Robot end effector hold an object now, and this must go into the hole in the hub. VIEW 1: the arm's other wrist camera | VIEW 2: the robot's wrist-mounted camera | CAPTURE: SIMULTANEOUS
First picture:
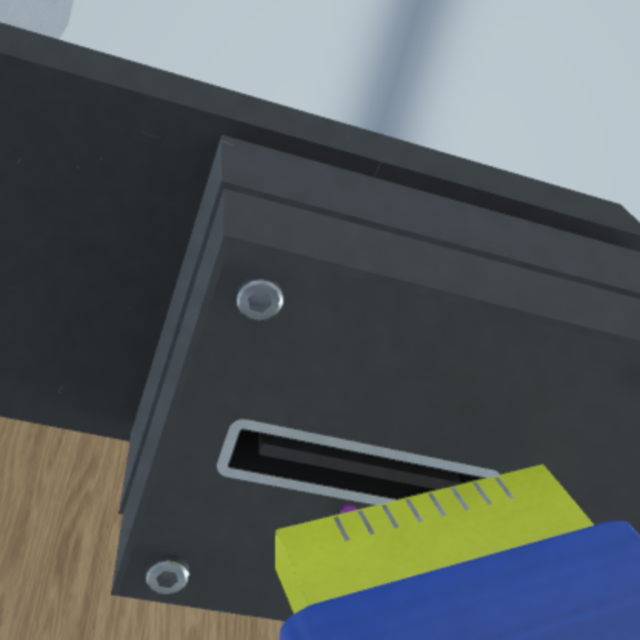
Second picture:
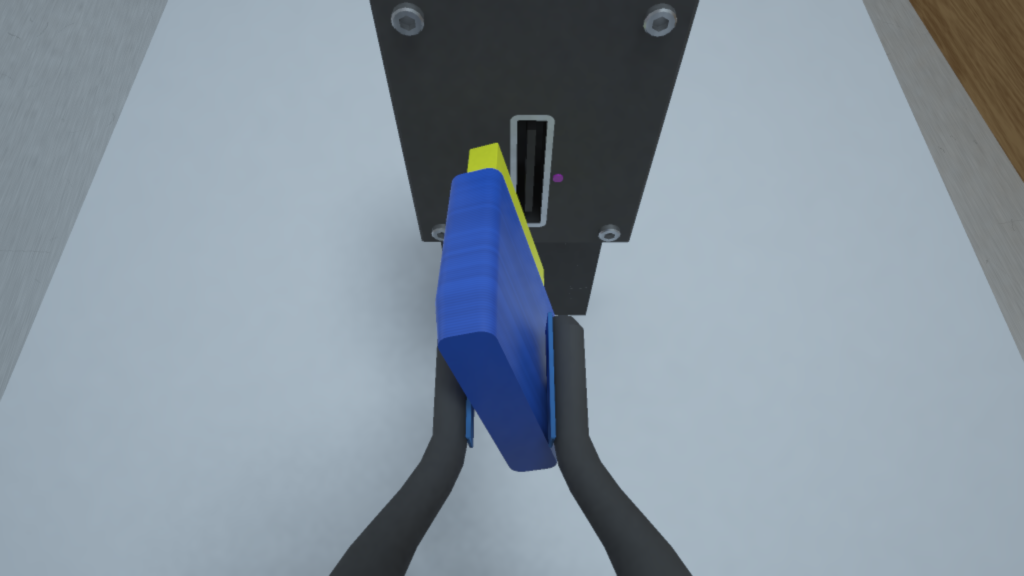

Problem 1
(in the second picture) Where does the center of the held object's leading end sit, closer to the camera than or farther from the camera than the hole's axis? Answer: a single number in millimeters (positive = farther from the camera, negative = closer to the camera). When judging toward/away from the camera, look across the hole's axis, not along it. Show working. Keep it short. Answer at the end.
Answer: The second picture: leading end at (509, 214), hole at (530, 177)
The first picture: leading end at (414, 512), hole at (363, 473)
Let g be the gap along the axis, d the offset away from the second picture's camera, and s the offset to the right in the second picture
s ≈ -3.9 mm
In the second picture it looks 6.7 mm out along the axis: 0.77 g + 0.64 d + 0.01 s = 6.7
In the first picture it looks 4.5 mm across the axis (right is positive): -0.88 d - 0.47 s = 4.5
Solving: g = 11.3 mm, d = -3.0 mm
Final answer: -3.0
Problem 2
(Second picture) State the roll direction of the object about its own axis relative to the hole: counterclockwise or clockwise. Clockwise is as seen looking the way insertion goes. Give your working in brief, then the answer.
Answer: Across its leading end, its midline runs from (496, 217) to (522, 211)
Matched to the hole, that would run from (496, 213) to (523, 214)
So it's rolled about 17° counterclockwise
Final answer: counterclockwise
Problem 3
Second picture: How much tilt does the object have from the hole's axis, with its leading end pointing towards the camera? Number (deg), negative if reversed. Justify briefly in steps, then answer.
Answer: If it were straight, the object would be seen about 54° from end-on
It's seen about 39° from end-on
Its rear end leans 54 - 39 = 15° closer to the camera, so its leading end points farther from the camera
Final answer: -15
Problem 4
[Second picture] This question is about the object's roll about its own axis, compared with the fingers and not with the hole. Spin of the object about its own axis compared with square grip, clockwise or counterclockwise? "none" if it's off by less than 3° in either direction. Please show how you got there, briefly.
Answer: Across its leading end, its midline runs from (496, 217) to (522, 211)
Square in the fingers, that would run from (496, 213) to (523, 214)
So it's rolled about 17° counterclockwise
Final answer: counterclockwise
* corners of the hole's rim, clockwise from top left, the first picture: (240, 427), (492, 478), (476, 515), (226, 467)
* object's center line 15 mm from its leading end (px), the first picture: (480, 618)
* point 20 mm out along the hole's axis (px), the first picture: (390, 597)
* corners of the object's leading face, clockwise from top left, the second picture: (469, 148), (497, 141), (543, 269), (519, 274)
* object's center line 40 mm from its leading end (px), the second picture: (504, 391)
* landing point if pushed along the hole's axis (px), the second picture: (510, 167)
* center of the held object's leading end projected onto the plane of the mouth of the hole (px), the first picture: (397, 450)
